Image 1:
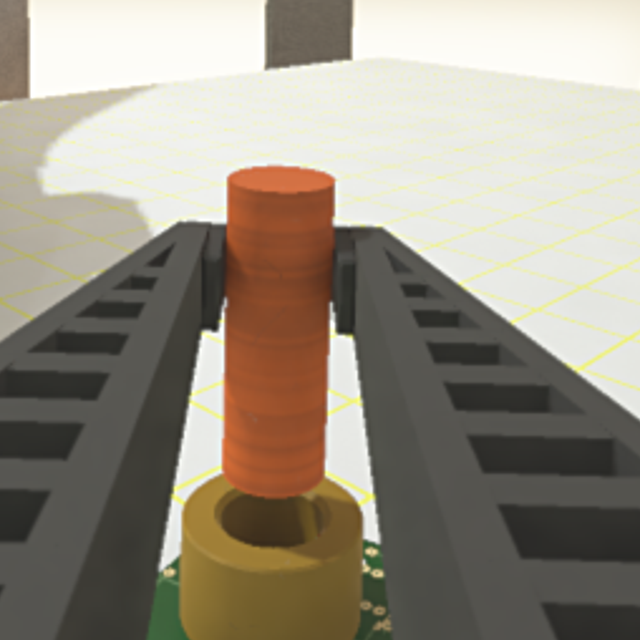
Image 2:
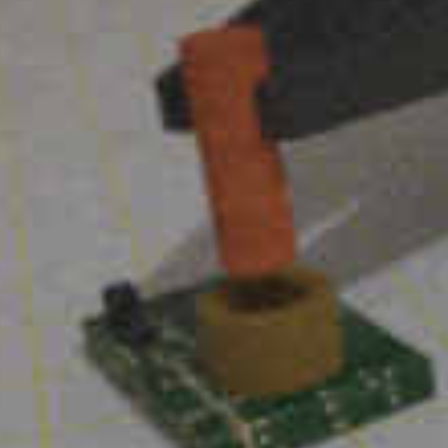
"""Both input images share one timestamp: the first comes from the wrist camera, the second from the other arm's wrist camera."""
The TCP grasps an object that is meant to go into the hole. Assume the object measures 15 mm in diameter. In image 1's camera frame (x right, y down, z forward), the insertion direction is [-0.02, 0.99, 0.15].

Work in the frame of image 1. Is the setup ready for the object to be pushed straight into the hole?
Yes. It's lined up and straight, so guide it straight in.
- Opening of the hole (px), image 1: (272, 512)
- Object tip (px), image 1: (273, 468)
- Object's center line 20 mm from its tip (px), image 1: (277, 337)
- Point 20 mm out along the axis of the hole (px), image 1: (275, 383)
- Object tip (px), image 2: (259, 260)
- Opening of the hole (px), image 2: (265, 293)
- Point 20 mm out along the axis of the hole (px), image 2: (248, 196)
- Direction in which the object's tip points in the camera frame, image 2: [0.09, 0.90, 0.43]
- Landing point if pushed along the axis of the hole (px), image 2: (265, 293)
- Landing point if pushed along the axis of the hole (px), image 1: (272, 512)

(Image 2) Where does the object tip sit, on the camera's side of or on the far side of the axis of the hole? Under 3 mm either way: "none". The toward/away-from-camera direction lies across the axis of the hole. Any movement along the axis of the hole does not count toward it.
none
